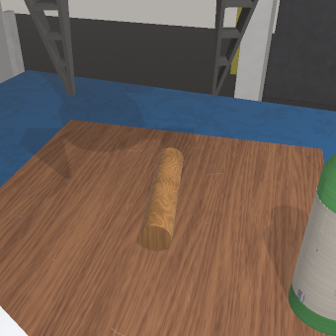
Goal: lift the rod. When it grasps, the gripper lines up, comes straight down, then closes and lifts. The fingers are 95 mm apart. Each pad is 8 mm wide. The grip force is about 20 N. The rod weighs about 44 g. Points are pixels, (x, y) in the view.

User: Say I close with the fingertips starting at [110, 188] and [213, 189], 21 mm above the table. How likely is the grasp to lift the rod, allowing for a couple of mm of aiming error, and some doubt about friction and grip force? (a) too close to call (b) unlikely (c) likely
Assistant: a
